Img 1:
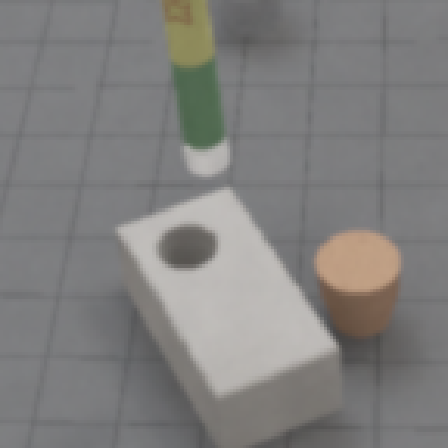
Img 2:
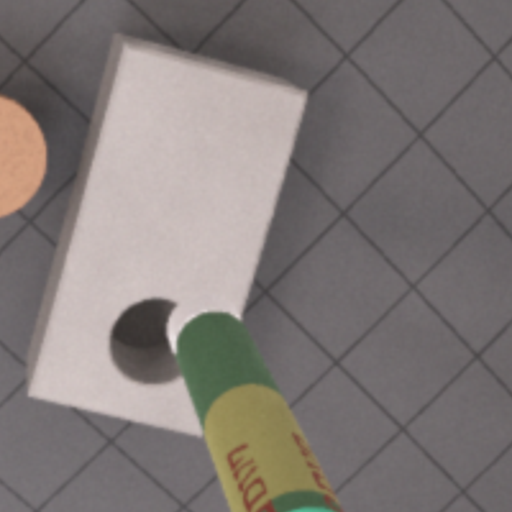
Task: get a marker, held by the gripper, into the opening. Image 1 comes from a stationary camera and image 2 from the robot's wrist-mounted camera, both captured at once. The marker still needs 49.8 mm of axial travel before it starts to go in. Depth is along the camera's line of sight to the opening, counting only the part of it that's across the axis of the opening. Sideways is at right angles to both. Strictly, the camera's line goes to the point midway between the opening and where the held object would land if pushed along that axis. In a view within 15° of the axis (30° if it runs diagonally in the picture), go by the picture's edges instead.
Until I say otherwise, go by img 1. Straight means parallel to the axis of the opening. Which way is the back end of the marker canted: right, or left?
It's canted left.
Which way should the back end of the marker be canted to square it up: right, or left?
It should be canted right.
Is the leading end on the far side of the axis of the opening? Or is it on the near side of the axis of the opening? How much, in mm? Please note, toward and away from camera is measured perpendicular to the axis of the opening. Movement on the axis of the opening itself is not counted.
17.9 mm to the near side
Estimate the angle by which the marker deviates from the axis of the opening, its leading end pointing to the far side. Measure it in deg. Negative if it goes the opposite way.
-1
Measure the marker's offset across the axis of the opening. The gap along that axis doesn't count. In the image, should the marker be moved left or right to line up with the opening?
Left
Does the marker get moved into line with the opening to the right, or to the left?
left
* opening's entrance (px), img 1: [186, 245]
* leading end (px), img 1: [208, 163]
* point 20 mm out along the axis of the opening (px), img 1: [181, 199]
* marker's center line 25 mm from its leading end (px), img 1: [198, 97]
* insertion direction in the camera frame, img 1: [0.08, 0.84, 0.53]
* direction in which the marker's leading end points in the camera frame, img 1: [0.11, 0.85, 0.51]
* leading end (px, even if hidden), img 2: [203, 325]
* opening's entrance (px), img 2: [155, 342]
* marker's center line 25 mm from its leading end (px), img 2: [228, 381]
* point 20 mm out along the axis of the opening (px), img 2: [165, 374]
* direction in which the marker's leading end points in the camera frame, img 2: [0.03, -0.31, 0.95]
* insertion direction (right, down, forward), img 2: [0.04, -0.27, 0.96]
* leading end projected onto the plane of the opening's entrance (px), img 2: [168, 253]
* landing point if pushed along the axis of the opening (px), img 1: [220, 283]
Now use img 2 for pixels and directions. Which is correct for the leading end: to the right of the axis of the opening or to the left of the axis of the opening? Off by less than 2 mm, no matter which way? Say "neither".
right
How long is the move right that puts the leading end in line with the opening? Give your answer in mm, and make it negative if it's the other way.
-9.9
